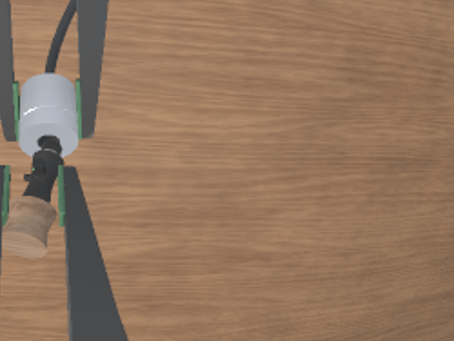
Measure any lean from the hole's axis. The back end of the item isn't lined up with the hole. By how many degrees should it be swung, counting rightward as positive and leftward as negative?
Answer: +14°
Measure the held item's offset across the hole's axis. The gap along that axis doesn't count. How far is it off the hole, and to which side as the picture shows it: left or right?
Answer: 1.3 mm to the right
